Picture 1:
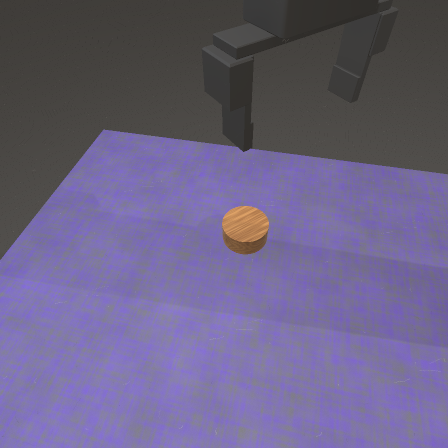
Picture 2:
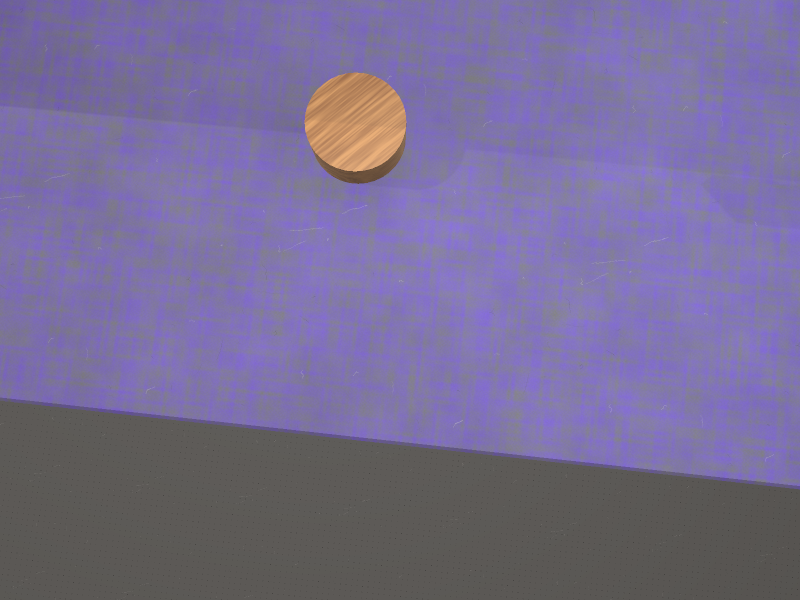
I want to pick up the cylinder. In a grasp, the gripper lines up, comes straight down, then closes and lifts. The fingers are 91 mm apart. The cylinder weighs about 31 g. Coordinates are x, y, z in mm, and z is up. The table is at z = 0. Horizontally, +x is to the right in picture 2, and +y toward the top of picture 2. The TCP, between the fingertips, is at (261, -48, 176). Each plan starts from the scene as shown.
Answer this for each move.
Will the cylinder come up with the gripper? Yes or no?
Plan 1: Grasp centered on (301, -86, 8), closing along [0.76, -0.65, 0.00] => Yes
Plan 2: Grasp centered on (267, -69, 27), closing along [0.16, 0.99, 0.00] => No
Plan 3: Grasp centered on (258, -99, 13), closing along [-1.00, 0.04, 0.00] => No
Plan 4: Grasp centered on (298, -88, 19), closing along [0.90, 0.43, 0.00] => Yes
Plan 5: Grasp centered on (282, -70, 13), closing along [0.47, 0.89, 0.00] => Yes
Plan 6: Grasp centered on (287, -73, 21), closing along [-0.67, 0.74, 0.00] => Yes
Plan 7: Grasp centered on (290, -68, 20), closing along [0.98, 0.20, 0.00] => Yes
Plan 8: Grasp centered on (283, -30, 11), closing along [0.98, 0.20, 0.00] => No
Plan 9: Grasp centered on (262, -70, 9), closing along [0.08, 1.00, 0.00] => No
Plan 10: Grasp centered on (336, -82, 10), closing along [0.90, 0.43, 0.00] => No
